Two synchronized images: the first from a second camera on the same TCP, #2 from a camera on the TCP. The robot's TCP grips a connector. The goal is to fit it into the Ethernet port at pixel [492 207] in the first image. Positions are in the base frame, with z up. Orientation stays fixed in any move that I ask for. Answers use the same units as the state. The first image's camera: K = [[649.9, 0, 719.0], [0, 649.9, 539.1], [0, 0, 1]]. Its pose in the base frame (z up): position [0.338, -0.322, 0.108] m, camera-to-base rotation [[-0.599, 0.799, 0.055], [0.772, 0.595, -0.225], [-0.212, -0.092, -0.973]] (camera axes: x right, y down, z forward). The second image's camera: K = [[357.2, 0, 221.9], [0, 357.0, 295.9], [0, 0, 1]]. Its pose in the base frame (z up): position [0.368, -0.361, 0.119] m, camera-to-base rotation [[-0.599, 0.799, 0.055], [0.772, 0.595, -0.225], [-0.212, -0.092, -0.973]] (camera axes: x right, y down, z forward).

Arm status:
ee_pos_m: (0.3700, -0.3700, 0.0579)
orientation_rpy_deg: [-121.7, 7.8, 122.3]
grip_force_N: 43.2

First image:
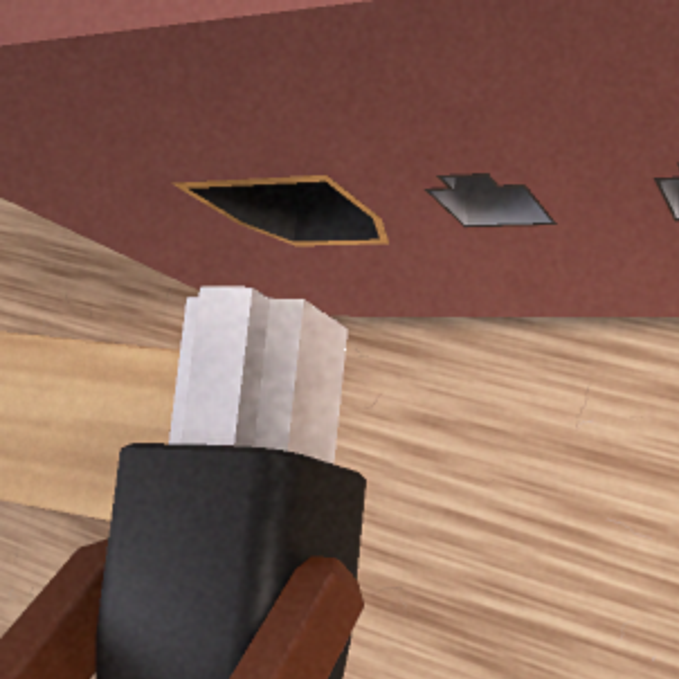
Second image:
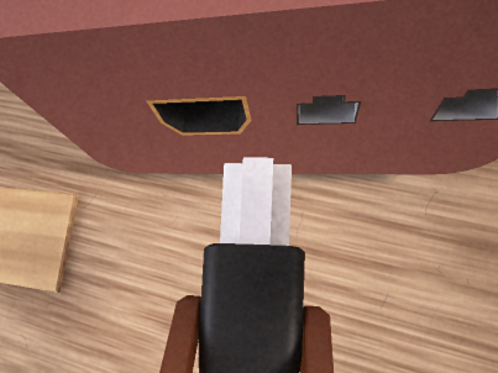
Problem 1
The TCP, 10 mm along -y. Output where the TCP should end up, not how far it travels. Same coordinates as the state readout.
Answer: (0.3700, -0.3800, 0.0579)
